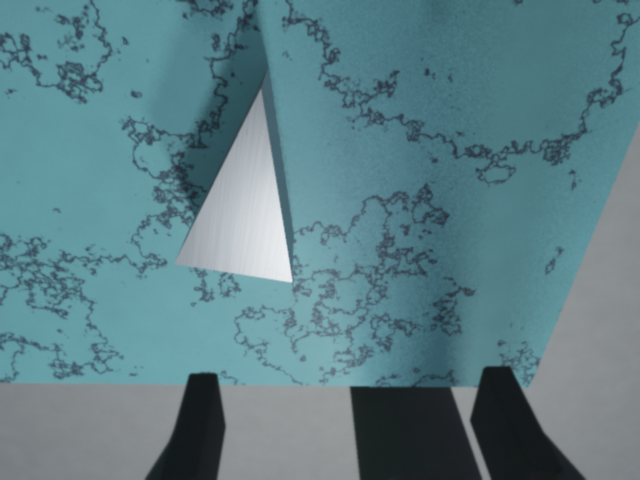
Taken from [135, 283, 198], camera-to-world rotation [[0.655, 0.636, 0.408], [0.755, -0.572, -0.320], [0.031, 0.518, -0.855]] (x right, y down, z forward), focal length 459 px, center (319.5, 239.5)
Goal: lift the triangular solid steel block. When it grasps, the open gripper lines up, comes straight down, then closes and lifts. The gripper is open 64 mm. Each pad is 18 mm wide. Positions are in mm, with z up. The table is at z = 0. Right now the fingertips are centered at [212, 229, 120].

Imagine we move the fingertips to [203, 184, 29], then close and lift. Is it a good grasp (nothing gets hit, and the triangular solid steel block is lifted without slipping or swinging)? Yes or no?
No

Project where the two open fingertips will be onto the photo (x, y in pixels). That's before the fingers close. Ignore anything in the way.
[169, 268] and [313, 265]

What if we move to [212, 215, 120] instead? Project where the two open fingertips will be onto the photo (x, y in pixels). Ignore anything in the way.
[188, 423] and [432, 417]

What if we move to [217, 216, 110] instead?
[209, 399] and [433, 393]

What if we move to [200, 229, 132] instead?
[172, 416] and [463, 409]

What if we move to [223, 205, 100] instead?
[204, 400] and [407, 395]

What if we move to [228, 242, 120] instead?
[305, 406] and [552, 400]

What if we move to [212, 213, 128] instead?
[175, 454] and [431, 447]
